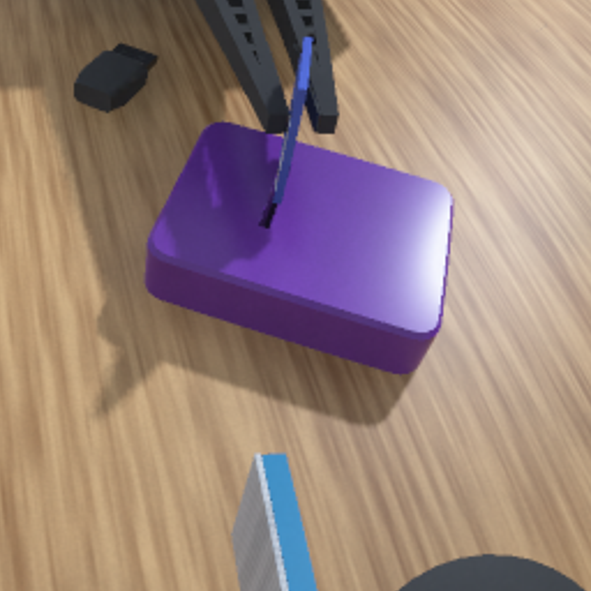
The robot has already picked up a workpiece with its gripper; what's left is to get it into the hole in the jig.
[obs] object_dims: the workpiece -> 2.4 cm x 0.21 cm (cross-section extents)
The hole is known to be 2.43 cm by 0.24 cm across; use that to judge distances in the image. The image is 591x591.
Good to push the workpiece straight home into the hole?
Not yet. Tilt the workpiece's top 3° to the near side, pivoting on its bottom. Roll it 7° clockwise, as seen from its top. Shift the workpiece 3.9 mm to the near side. Then push it straight in.

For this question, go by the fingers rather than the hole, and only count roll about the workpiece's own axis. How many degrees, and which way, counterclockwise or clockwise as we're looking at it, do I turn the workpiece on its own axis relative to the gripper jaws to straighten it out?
17 degrees counterclockwise

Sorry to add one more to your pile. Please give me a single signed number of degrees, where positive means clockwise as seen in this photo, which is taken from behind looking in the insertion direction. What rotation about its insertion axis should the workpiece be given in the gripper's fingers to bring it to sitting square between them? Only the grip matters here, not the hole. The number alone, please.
-17
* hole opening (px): [276, 193]
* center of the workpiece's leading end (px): [281, 172]
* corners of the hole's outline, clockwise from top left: [282, 161], [291, 164], [269, 228], [259, 225]
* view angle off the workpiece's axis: 52°
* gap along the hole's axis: 3.4 mm
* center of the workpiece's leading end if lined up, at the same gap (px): [278, 183]
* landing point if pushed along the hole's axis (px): [279, 183]
